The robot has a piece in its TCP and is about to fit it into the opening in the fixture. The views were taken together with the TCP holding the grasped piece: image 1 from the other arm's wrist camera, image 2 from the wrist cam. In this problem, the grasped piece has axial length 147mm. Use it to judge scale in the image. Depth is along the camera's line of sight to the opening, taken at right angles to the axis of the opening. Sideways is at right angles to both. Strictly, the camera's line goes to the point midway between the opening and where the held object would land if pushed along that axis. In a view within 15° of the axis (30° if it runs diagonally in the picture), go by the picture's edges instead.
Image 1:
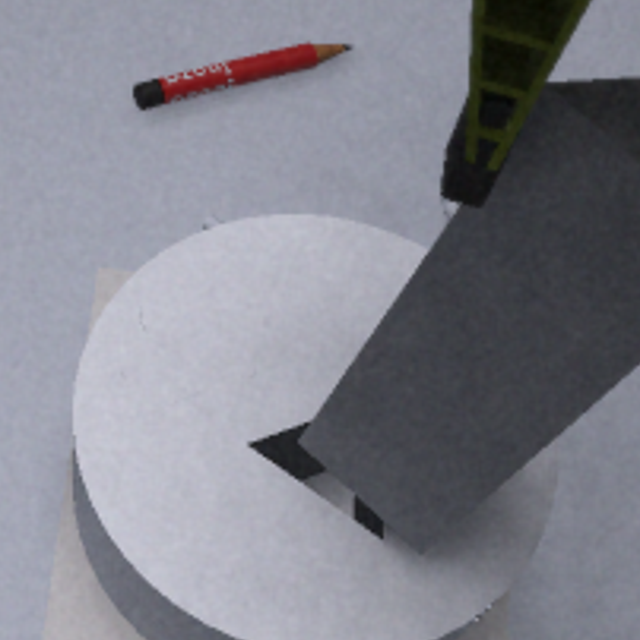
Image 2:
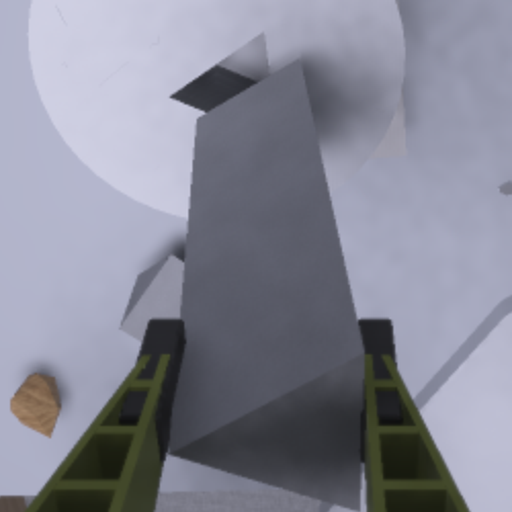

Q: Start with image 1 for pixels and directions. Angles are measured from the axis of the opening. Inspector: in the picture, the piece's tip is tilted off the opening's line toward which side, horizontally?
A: Left

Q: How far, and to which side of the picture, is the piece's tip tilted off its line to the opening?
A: 6.1° to the left

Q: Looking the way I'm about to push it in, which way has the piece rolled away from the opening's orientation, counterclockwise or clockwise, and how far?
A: Clockwise, 5.1°.

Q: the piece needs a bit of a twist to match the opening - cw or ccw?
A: ccw
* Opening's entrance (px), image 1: (340, 457)
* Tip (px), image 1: (387, 467)
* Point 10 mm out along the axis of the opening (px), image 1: (348, 442)
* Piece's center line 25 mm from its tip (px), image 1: (421, 429)
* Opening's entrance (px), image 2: (237, 91)
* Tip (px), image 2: (266, 115)
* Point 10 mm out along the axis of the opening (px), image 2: (234, 102)
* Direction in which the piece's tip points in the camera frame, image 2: [-0.11, -0.45, 0.88]
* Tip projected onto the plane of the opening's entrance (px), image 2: (268, 103)
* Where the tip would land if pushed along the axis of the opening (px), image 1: (378, 483)
